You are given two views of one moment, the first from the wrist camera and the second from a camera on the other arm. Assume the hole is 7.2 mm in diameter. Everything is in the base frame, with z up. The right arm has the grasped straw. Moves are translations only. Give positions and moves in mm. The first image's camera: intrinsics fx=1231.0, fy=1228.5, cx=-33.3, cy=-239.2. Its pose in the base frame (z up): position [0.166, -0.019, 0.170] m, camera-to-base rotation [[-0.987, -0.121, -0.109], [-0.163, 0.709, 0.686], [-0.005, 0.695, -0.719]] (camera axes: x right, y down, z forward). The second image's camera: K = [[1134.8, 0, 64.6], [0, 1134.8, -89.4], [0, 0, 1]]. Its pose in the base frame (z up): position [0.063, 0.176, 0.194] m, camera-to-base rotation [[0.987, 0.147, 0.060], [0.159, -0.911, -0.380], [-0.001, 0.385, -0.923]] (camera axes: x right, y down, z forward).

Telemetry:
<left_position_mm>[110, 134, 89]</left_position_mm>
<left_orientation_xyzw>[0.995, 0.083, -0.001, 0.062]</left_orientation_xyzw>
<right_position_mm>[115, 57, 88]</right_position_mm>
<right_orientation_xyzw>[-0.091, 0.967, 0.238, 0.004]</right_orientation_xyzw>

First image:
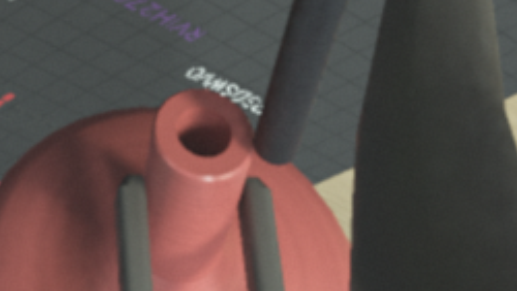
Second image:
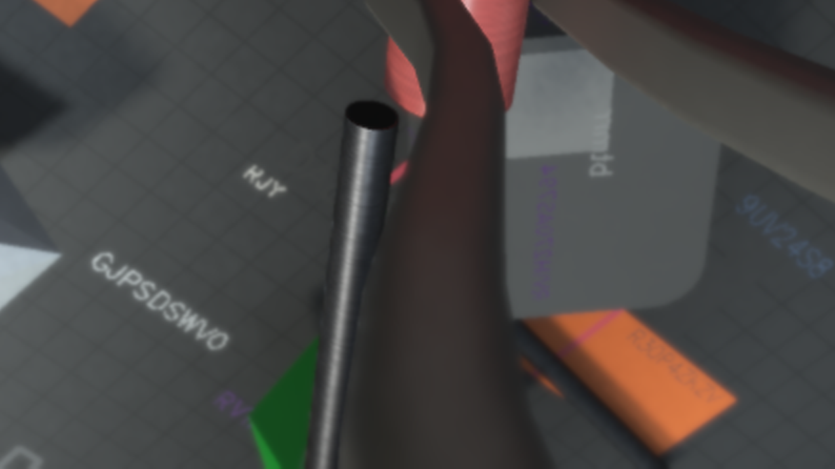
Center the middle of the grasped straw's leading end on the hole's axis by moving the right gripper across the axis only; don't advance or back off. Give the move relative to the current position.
[8, 1, -2]

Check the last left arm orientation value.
[0.995, 0.083, -0.001, 0.062]
